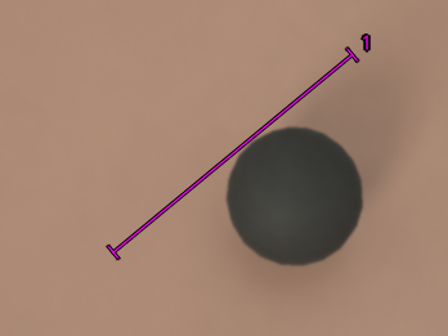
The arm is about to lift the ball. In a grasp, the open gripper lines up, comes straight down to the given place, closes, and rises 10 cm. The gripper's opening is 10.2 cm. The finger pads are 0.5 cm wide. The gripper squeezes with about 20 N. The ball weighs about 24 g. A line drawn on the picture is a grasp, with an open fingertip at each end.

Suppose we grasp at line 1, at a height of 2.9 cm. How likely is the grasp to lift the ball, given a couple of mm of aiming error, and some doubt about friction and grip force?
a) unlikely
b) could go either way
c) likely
a
